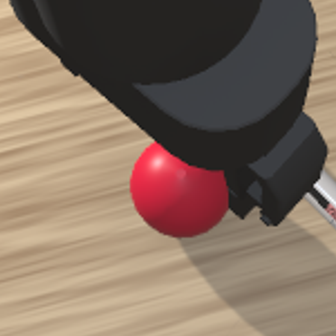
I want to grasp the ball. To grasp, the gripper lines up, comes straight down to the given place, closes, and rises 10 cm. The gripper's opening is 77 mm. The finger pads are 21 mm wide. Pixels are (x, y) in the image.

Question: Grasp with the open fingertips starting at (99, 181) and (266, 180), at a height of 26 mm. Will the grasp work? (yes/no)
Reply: yes
